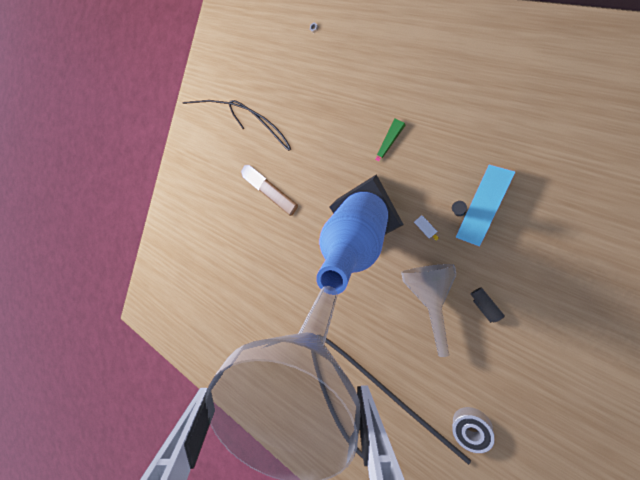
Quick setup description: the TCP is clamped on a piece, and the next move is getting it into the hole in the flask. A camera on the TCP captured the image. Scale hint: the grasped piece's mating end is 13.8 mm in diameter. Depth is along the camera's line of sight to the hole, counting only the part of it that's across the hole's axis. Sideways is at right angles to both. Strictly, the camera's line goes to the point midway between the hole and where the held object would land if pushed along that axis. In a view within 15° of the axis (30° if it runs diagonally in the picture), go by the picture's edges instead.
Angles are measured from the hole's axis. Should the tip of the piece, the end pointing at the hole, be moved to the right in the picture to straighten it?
Yes

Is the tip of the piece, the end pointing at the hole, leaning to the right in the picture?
No

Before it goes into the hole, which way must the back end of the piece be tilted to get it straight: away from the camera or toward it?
The back end must be tilted 2° away from the camera.

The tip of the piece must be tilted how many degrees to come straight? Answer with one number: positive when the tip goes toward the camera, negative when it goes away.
+2°

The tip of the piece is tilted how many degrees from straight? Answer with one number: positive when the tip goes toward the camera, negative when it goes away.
-2°

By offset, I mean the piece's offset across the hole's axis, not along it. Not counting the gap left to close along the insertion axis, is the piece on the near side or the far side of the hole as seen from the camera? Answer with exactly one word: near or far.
far

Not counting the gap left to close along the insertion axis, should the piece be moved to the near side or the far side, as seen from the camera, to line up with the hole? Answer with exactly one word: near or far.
near
